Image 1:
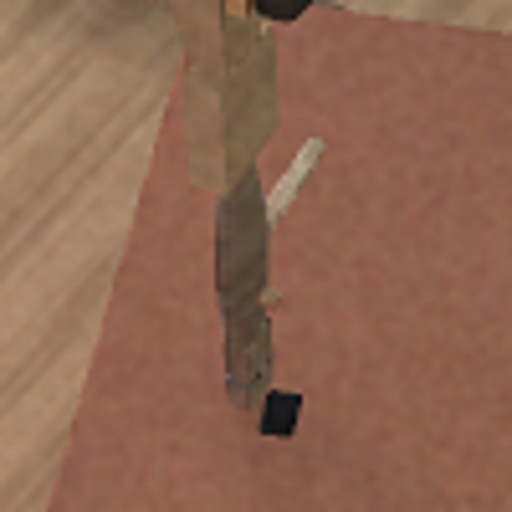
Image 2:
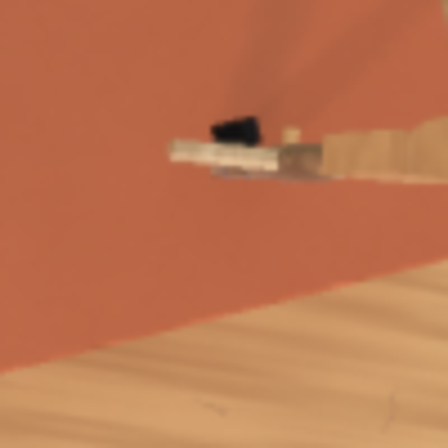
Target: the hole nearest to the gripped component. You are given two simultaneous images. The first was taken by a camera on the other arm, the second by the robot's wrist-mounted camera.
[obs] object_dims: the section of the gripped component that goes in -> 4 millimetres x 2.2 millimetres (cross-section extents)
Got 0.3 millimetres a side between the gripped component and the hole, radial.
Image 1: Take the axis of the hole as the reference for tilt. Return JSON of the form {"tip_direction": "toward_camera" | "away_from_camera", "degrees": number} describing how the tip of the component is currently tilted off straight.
{"tip_direction": "away_from_camera", "degrees": 2.7}
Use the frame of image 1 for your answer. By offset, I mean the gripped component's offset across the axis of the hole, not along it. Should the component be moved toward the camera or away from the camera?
toward the camera
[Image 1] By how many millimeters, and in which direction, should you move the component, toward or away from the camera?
2 mm toward the camera
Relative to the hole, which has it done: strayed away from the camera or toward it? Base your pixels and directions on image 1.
away
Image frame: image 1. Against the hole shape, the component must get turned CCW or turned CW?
CCW
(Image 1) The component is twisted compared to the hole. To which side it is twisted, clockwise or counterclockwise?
Clockwise
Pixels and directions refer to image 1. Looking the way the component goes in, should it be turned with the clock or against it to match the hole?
Against it
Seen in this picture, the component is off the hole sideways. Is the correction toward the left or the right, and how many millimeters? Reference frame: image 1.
Toward the right, 2 mm
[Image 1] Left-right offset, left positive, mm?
2 mm
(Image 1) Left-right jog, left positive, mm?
-2 mm
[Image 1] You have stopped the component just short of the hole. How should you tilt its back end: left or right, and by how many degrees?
Right, 1.9°
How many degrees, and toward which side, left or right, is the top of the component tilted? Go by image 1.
1.9 degrees, left
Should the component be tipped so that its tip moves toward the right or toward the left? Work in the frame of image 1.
Its tip should move toward the left.
